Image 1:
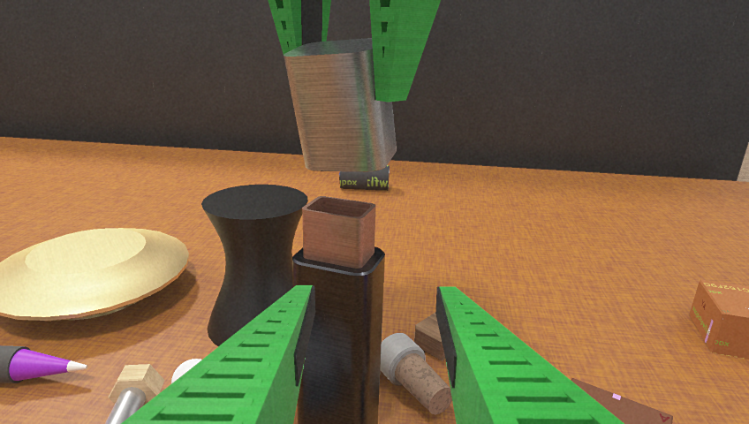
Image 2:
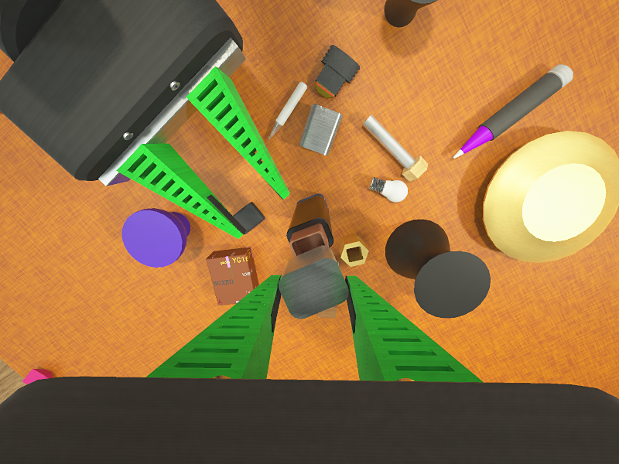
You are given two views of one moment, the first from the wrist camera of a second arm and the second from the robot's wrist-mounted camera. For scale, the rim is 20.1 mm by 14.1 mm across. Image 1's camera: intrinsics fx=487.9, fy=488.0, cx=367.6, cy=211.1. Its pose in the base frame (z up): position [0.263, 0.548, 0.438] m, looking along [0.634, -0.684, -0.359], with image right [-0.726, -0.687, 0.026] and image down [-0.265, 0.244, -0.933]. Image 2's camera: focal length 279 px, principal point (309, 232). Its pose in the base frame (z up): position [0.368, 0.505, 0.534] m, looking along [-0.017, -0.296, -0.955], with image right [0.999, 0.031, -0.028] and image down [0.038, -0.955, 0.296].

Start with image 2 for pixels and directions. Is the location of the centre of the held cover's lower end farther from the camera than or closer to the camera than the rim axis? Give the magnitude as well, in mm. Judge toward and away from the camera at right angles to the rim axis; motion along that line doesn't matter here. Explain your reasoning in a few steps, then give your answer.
Image 2: leading end at (312, 269), rim at (309, 247)
Image 1: leading end at (351, 158), rim at (339, 206)
Let g be the gap along the axis, d the offset away from image 2's camera, and s the offset to the right in image 2
s ≈ 2.7 mm
In image 2 it looks 11.5 mm out along the axis: 0.35 g + 0.94 d - 0.02 s = 11.5
In image 1 it looks 15.0 mm out along the axis: 0.94 g + 0.24 d + 0.26 s = 15.0
Solving: g = 13.3 mm, d = 7.3 mm
Answer: Farther, 7.3 mm

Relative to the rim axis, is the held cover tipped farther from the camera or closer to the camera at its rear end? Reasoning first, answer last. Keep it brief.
If it were straight, the held cover would be seen about 25° from end-on
It's seen about 14° from end-on
Its rear end leans 25 - 14 = 11° closer to the camera, so its leading end points farther from the camera
Answer: Closer

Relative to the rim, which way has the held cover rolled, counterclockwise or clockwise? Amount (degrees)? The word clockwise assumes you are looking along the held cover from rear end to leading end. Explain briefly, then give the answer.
Across its leading end, its midline runs from (290, 278) to (335, 259)
Matched to the rim, that would run from (290, 278) to (336, 260)
So it's rolled about 2° counterclockwise
Answer: Counterclockwise, 2 degrees

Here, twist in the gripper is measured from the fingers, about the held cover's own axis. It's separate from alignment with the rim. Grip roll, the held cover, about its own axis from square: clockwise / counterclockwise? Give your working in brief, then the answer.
Across its leading end, its midline runs from (290, 278) to (335, 259)
Square in the fingers, that would run from (288, 269) to (337, 269)
So it's rolled about 24° counterclockwise
Answer: Counterclockwise
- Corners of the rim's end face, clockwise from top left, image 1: (299, 209), (319, 195), (377, 204), (362, 219)
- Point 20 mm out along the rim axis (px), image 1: (339, 142)
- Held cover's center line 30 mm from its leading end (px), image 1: (337, 60)
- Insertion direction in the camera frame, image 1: [-0.03, 0.93, 0.36]
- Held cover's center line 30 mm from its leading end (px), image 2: (313, 286)
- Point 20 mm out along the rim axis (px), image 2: (308, 261)
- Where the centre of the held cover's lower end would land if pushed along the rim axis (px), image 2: (313, 259)
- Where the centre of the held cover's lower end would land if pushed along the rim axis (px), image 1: (350, 199)
